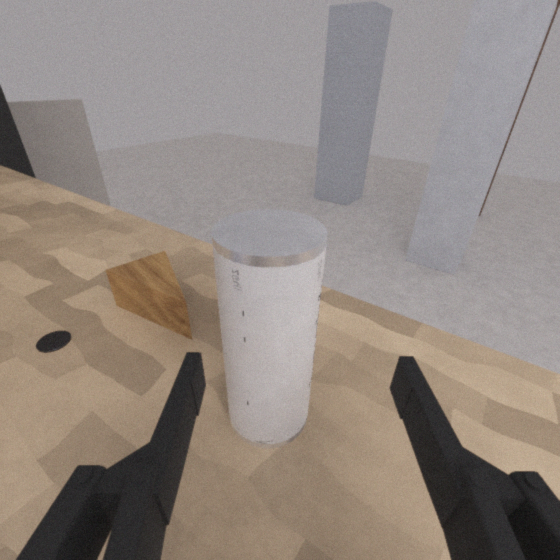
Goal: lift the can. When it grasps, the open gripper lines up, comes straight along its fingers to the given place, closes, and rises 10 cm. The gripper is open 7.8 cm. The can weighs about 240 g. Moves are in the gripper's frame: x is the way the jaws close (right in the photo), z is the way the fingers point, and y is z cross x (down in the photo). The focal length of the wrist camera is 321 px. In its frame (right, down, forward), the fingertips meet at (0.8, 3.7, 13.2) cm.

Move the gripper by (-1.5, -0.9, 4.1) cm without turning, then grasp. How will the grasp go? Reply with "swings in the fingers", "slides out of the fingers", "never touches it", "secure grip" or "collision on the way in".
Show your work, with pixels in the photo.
Open fingertips: (189, 293) and (344, 296)
Their height above the table: 10.1 cm
Way in: clear.
The fingers overlap it by 2.1 cm from their tips.
Width at the pads: 5.1 cm
Once gripped, the pads press on it about 10° from head-on.
Weight: about 240 g
Center of mass: (269, 337)
The pads can hold that.
Answer: secure grip

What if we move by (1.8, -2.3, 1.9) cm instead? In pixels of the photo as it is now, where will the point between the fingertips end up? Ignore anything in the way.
(341, 299)

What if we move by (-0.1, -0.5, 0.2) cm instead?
(297, 359)
